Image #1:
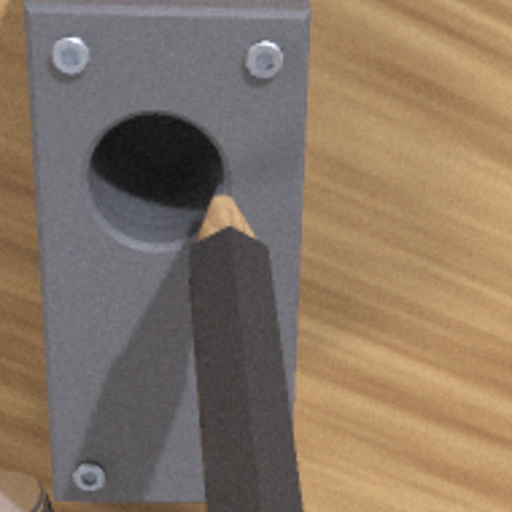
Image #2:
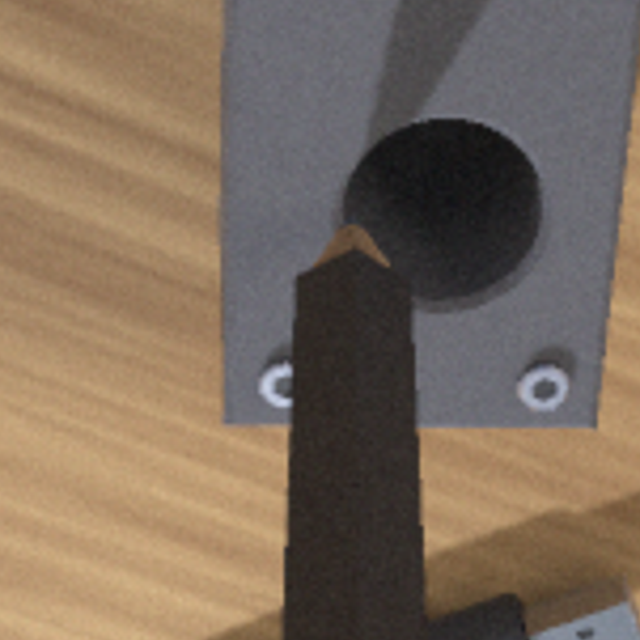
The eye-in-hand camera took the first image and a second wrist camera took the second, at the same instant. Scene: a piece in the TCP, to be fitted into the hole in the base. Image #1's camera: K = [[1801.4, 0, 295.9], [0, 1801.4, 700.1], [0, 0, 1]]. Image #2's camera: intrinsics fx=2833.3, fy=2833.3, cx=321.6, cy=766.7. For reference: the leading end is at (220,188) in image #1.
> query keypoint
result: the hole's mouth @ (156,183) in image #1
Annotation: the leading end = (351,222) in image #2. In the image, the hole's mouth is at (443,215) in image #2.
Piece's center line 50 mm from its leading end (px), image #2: (352,497)
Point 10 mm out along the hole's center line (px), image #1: (155,218)
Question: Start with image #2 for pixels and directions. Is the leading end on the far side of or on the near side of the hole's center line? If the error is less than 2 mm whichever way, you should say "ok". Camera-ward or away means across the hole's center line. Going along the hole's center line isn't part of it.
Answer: ok
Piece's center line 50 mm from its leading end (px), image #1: (245,428)
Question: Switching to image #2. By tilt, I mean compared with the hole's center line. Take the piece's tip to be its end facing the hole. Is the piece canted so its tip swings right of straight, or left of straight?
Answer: Right
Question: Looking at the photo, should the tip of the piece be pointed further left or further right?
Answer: It should be pointed further left.
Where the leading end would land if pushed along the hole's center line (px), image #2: (350,215)
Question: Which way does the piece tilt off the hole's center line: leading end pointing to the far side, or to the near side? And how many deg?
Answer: Far side, 5.4 degrees
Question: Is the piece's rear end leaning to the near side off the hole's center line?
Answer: Yes
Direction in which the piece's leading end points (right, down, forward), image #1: [-0.08, -0.72, 0.69]
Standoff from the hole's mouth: 1.3 mm
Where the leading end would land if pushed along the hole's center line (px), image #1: (220,183)
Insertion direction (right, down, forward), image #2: [-0.04, -0.63, 0.78]
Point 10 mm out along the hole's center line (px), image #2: (452,272)
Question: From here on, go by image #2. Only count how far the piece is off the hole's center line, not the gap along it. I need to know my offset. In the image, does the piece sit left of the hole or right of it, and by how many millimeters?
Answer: Left of it, 8.0 mm
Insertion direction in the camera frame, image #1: [-0.04, -0.65, 0.76]
